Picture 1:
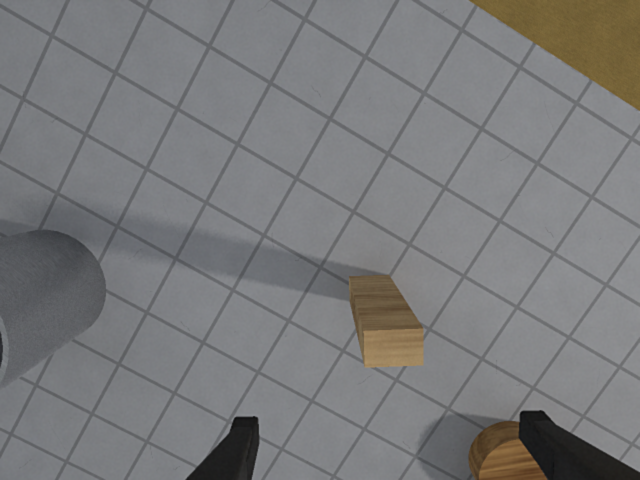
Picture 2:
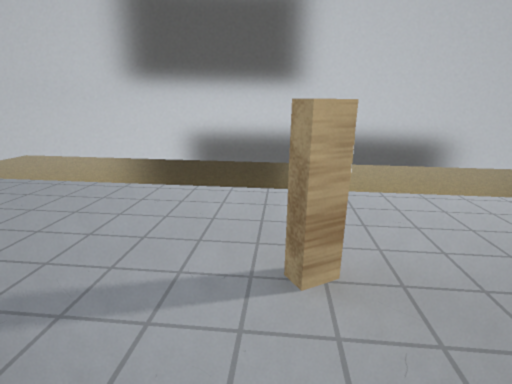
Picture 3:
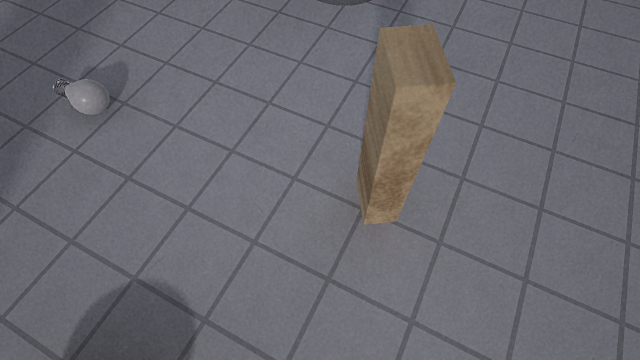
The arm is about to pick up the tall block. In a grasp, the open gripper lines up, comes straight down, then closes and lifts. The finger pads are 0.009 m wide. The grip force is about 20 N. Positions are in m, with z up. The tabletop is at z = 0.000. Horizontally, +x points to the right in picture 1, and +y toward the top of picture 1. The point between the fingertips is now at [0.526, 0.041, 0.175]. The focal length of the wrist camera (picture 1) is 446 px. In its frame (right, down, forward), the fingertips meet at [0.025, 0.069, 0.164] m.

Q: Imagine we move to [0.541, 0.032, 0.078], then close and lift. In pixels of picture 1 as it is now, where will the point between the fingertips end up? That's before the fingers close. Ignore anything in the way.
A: [388, 344]

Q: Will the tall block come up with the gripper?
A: Yes

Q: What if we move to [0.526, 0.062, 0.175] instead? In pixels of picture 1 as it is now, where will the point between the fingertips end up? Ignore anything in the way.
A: [390, 372]

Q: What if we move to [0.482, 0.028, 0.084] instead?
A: [287, 356]

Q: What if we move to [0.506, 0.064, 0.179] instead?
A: [334, 371]

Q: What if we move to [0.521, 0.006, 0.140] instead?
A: [364, 452]

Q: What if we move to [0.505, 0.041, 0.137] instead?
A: [328, 378]

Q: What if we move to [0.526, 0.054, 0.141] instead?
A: [377, 355]

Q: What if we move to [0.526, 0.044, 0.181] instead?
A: [393, 429]
